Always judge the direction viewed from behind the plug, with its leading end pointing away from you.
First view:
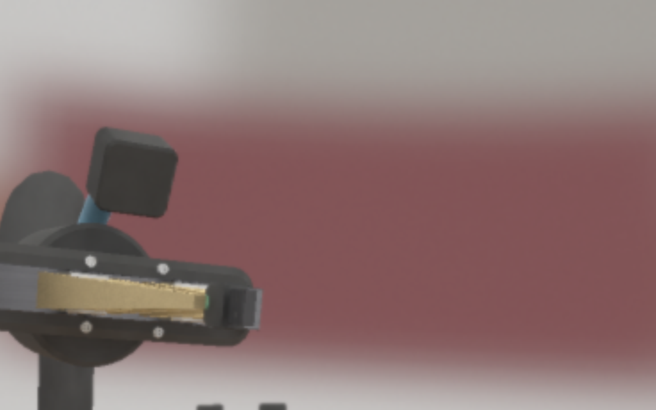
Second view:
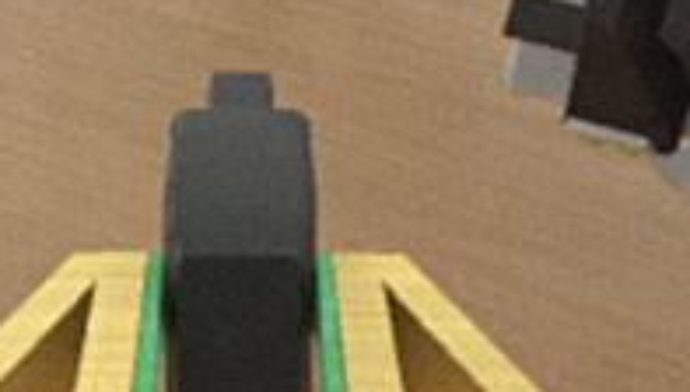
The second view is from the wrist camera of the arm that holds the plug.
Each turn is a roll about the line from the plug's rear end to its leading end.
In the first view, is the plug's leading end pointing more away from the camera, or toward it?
Toward
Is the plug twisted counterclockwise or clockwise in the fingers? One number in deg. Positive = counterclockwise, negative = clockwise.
0.0
